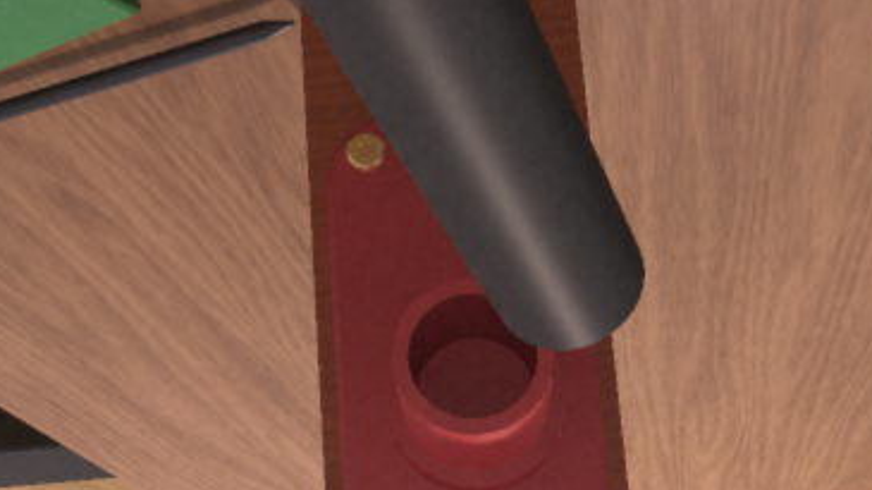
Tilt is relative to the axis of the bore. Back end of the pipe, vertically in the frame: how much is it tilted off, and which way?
10°, up
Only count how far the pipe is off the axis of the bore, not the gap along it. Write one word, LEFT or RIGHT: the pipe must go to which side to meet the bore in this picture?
LEFT
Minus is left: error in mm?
9.1 mm
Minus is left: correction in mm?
-9.1 mm
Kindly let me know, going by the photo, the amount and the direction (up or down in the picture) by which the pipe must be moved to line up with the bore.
Up, 1.9 mm
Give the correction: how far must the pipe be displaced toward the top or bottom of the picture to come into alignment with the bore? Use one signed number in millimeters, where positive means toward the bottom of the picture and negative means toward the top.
-1.9 mm
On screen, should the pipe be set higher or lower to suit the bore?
higher
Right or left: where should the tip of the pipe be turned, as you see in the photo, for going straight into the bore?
left
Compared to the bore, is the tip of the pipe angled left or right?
Right.
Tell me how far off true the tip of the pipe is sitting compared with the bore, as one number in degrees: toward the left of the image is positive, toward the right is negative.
-15°
